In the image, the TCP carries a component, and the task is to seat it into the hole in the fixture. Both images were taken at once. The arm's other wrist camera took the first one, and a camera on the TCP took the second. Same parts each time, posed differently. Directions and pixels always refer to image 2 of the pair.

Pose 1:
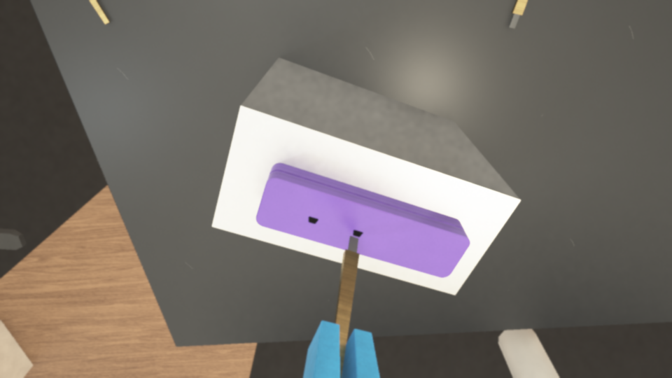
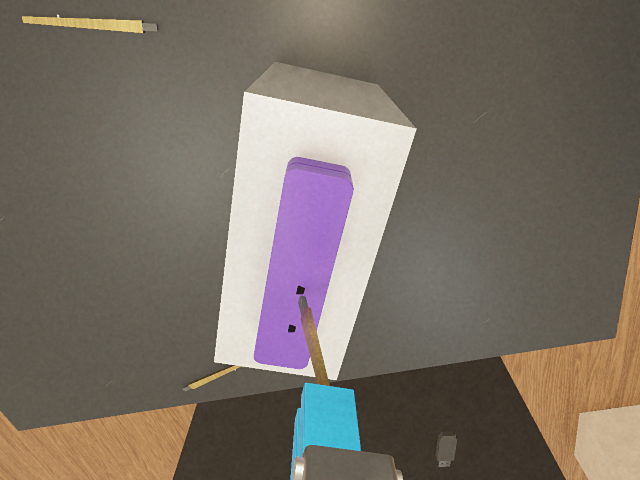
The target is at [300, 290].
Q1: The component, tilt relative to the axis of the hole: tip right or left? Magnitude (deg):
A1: 12° left
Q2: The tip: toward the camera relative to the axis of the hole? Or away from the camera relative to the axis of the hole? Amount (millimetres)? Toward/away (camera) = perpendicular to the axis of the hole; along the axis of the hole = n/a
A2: 1.8 mm away
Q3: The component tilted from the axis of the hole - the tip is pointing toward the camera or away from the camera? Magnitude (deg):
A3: 5° toward
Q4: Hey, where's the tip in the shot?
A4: [302, 299]

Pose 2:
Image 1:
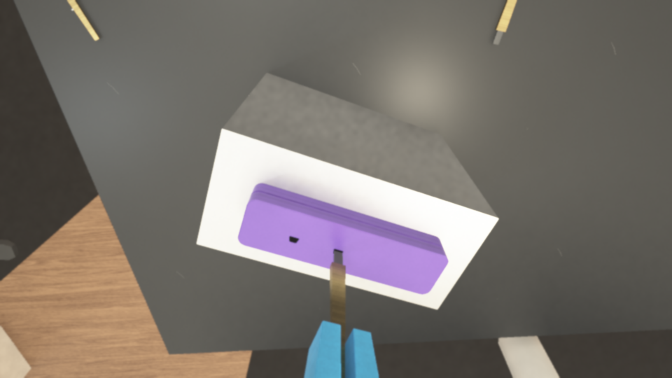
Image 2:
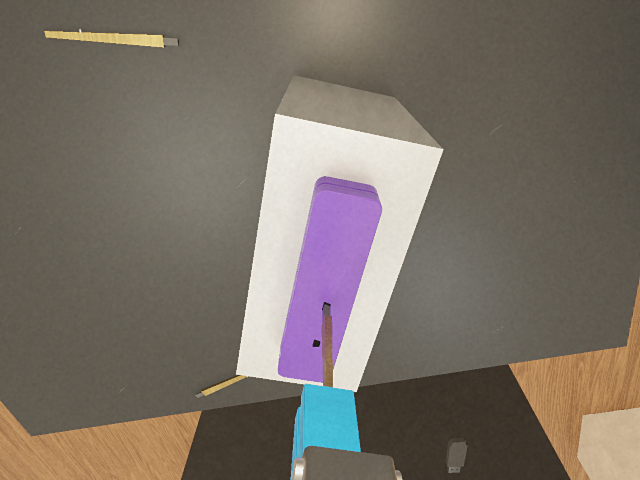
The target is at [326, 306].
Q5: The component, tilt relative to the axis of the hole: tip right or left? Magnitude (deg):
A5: 0°
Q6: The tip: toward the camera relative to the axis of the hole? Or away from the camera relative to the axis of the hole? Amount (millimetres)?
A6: 0.0 mm
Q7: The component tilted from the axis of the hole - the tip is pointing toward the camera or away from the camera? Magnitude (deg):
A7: 0°
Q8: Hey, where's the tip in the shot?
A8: [326, 308]

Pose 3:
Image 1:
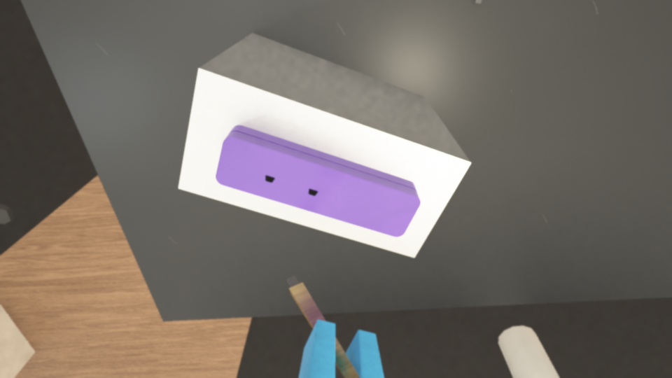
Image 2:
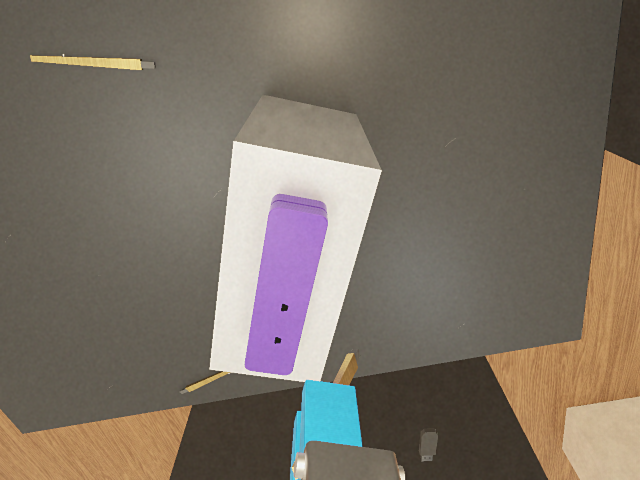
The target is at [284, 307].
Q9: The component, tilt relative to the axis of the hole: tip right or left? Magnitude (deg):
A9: 17° right
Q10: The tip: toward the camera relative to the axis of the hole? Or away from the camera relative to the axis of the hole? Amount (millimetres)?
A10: 5.1 mm away
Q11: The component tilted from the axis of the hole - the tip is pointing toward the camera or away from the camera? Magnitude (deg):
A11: 22° away
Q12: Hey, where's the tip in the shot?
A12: [356, 352]
